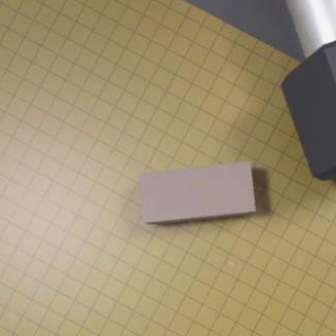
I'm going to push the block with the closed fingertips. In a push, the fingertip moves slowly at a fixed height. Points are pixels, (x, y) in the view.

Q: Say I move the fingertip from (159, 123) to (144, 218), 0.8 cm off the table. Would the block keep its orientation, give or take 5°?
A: No
